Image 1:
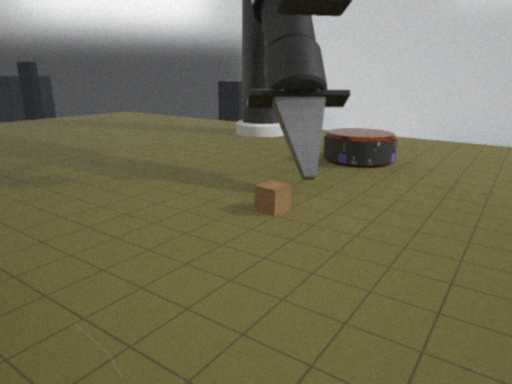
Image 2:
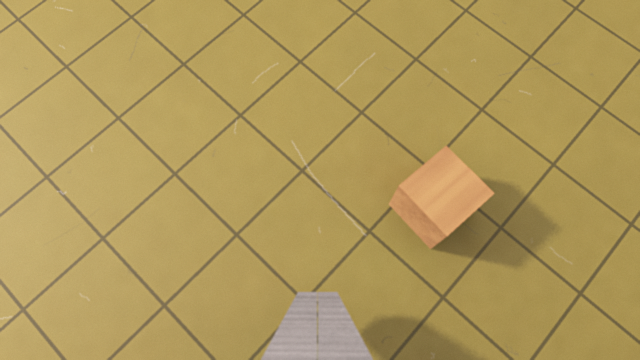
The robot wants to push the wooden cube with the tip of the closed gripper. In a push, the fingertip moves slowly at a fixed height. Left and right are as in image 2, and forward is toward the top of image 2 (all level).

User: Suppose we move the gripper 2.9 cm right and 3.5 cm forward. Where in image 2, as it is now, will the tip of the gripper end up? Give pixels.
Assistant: (411, 185)

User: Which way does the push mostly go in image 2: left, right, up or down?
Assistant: up

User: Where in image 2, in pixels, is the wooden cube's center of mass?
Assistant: (438, 199)

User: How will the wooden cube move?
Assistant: It slides, and turns clockwise by about 30° (seen from above).
